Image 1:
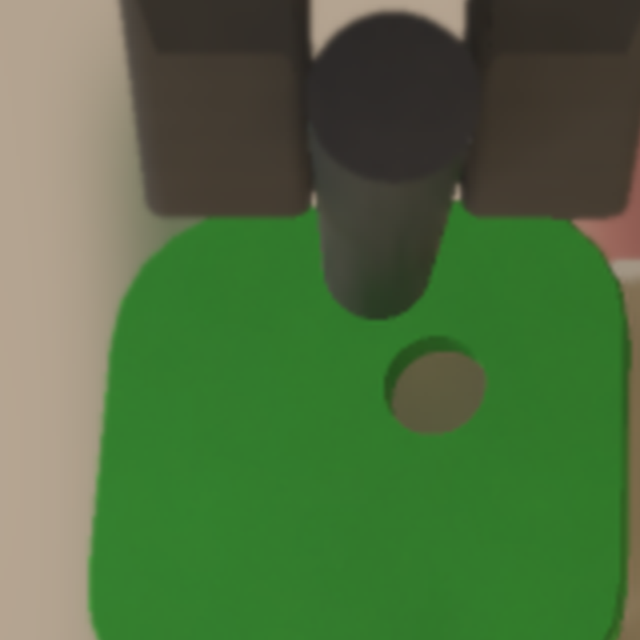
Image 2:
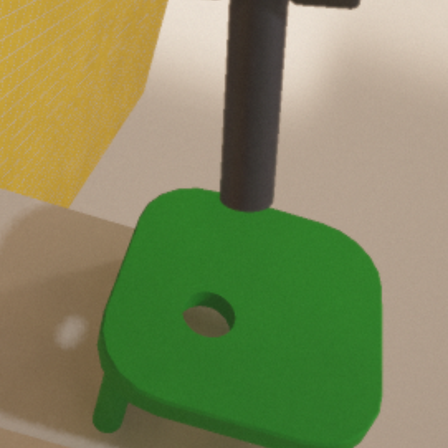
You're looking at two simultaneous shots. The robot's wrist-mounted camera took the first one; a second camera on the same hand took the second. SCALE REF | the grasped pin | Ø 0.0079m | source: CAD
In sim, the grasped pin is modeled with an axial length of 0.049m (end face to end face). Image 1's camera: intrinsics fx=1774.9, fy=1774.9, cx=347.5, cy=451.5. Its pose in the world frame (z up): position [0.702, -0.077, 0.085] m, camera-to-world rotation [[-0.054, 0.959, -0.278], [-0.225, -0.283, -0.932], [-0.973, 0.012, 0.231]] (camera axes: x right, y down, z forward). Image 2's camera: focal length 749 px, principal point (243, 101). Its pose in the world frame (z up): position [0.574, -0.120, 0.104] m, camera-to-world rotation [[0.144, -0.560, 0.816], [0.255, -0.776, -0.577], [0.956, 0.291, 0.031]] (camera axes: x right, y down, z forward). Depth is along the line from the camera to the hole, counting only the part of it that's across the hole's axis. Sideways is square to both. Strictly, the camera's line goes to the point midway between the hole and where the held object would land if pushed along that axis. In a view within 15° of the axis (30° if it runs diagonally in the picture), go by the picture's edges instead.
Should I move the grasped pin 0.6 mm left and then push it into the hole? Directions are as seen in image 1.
Not yet. Tilt the grasped pin's tail end 5 deg left and 18 deg to the far side, pivoting on its tip. Then make that move, and slide it straight in.
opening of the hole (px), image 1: (434, 385)
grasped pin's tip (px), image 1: (377, 265)
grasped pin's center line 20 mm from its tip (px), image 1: (382, 214)
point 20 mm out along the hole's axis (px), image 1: (386, 300)
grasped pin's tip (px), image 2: (246, 198)
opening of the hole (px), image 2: (209, 313)
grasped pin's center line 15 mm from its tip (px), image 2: (252, 101)
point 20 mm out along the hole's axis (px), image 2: (239, 232)
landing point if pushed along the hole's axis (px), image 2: (204, 312)
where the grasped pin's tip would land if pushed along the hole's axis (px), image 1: (442, 384)
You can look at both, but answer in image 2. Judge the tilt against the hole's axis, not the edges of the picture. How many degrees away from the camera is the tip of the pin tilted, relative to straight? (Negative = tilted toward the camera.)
-12°
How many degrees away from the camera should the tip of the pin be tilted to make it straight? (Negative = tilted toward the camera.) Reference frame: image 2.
12°
